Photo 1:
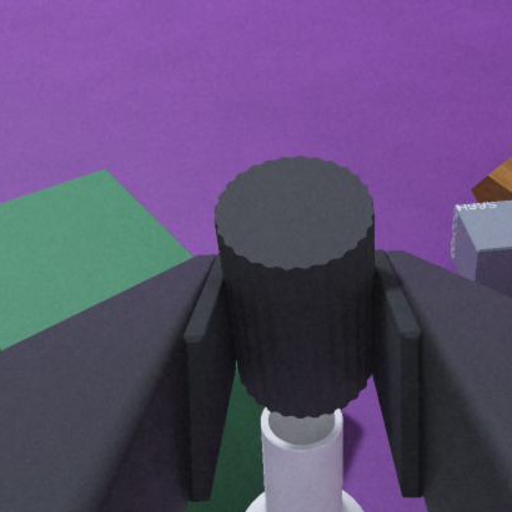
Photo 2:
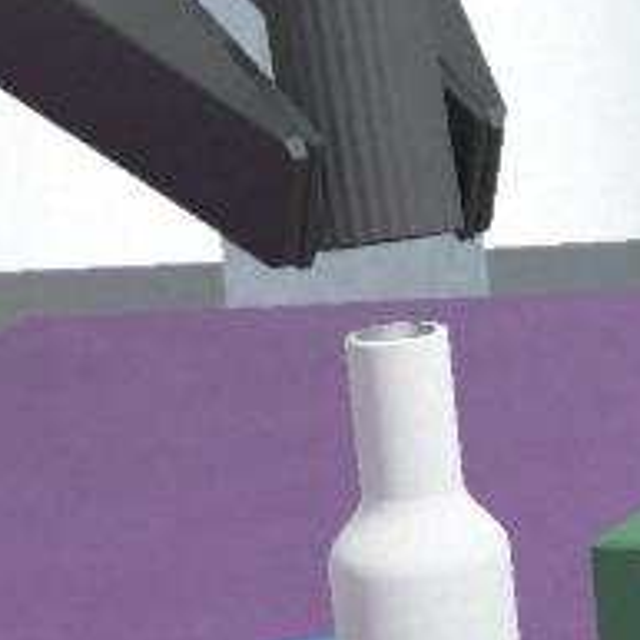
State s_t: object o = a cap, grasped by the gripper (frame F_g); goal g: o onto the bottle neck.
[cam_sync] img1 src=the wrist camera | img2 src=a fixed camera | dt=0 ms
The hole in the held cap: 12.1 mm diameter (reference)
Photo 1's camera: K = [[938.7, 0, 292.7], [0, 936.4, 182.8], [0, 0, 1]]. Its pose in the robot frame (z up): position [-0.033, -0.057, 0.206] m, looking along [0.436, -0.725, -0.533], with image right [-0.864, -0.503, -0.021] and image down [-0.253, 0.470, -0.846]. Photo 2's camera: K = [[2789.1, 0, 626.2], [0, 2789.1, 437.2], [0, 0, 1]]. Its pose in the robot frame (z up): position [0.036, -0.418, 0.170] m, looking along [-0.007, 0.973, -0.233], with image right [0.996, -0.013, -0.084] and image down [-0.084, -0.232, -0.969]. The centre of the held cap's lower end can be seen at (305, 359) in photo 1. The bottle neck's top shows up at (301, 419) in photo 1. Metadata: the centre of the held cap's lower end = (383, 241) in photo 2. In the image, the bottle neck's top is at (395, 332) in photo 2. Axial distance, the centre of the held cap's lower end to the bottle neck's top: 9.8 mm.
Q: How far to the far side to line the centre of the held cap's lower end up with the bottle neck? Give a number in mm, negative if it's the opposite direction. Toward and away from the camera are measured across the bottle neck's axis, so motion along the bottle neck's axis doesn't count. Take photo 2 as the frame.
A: 1
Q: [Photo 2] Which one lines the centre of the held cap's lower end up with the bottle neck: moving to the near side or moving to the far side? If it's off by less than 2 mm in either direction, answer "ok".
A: ok
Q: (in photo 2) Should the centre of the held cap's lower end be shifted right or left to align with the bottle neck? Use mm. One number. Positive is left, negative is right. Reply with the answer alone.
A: 0
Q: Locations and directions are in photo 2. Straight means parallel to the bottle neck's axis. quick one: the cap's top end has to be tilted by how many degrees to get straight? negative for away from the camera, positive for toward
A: +11°
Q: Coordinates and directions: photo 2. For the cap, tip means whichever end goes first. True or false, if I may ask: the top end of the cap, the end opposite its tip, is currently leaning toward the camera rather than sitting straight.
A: False
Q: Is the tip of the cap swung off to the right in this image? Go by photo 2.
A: Yes.
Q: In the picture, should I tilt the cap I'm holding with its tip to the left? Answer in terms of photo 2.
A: Yes
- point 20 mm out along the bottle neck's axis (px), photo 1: (299, 299)
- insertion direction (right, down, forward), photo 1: [0.02, 0.85, 0.53]
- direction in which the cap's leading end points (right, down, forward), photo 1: [0.05, 0.73, 0.68]
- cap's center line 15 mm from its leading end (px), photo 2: (360, 97)
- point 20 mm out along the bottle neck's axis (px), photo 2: (375, 142)
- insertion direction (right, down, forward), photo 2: [0.08, 0.97, 0.23]
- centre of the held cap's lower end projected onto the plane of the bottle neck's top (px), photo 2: (393, 334)
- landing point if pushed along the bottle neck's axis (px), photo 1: (306, 415)
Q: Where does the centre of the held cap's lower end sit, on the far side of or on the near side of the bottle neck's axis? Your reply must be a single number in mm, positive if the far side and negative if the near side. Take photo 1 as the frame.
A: 1
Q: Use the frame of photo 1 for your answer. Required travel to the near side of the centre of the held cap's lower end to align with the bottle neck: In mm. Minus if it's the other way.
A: 1
